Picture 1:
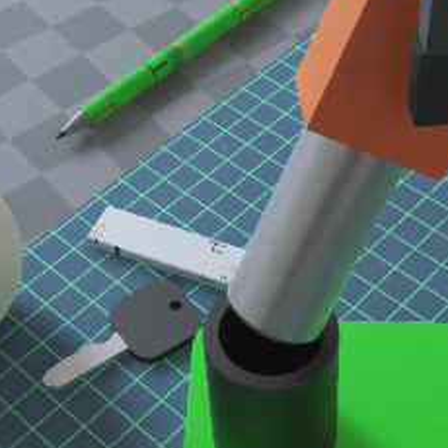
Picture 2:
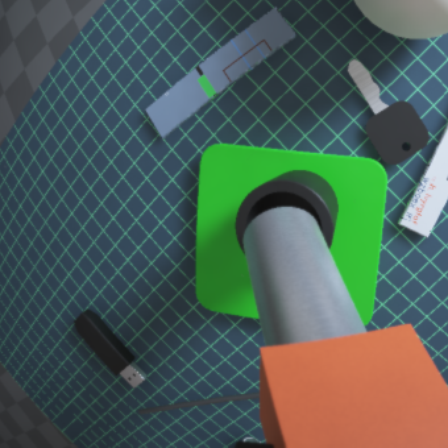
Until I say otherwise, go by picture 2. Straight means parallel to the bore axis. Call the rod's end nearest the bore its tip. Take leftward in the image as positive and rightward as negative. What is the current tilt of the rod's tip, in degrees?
19°
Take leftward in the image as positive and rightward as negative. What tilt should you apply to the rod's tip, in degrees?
-19°
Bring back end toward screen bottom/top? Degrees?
Toward screen top, 26°
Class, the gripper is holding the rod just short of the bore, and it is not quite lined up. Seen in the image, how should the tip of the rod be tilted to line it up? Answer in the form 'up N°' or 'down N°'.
down 26°
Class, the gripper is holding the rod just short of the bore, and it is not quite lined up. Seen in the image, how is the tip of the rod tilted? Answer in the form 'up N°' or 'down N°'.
up 26°
